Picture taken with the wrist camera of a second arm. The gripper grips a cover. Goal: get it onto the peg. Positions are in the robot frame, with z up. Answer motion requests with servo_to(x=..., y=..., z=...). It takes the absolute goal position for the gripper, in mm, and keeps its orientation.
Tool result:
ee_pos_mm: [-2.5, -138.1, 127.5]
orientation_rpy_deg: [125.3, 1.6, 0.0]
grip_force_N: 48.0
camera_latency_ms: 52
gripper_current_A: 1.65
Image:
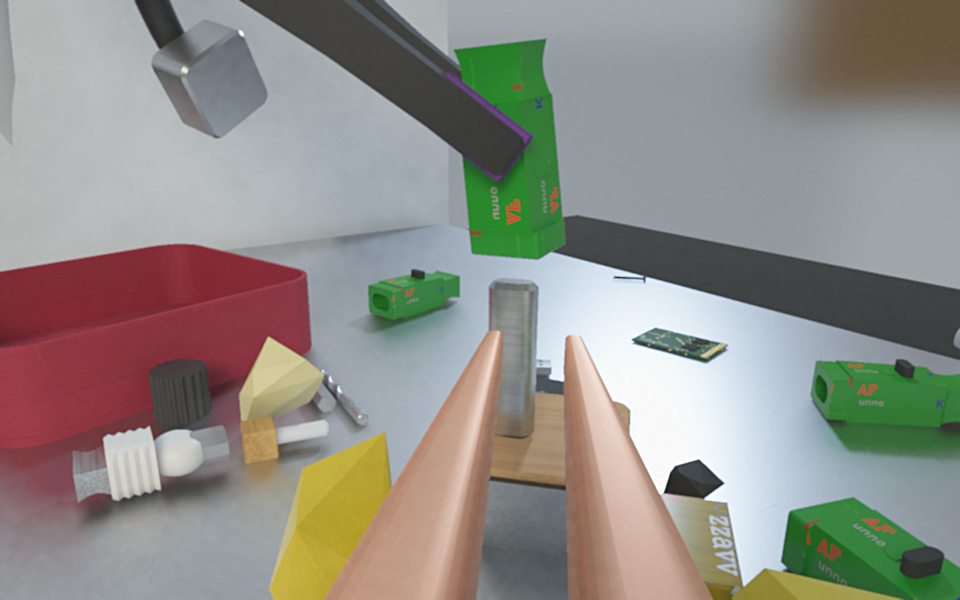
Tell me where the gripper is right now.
[-2.5, -138.1, 127.5]
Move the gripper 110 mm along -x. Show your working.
Now at [-2.5, -138.1, 127.5]
Move by [-110.0, 0.0, 0.0]
x: -2.5 - 110.0 = -112.5
y: -138.1 + 0.0 = -138.1
z: 127.5 + 0.0 = 127.5
Final answer: servo_to(x=-112.5, y=-138.1, z=127.5)
